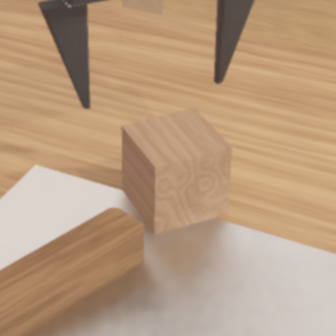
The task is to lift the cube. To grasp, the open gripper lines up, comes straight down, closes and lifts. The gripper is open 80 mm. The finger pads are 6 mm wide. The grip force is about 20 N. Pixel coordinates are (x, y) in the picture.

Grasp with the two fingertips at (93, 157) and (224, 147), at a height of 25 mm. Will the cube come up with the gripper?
Yes
